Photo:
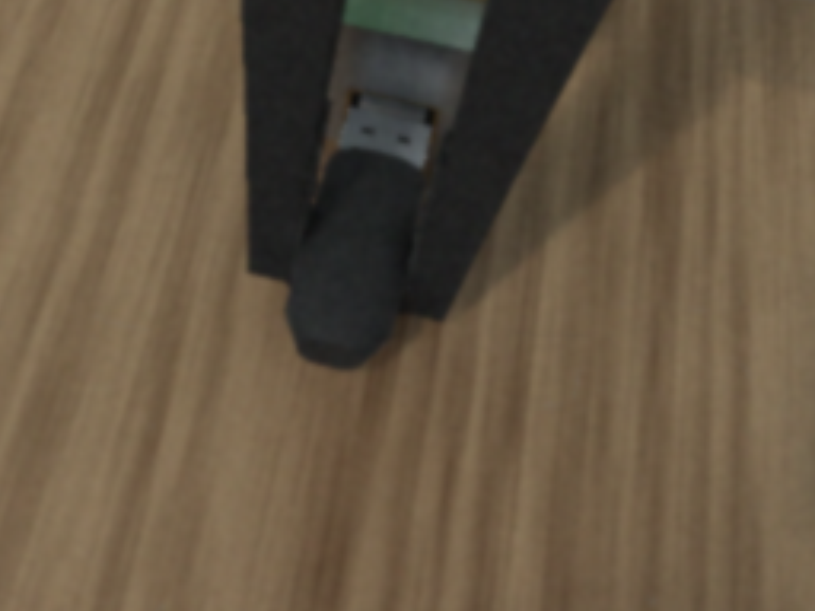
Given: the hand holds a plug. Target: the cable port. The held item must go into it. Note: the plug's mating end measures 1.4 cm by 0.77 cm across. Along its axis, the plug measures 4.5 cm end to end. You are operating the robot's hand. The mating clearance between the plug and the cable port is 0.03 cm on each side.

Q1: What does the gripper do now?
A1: It's lined up and straight, so push it straight in.
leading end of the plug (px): [387, 130]
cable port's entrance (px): [390, 116]
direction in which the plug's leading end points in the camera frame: [0.21, -0.76, 0.61]
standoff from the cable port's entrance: 3.0 mm
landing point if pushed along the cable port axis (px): [391, 117]
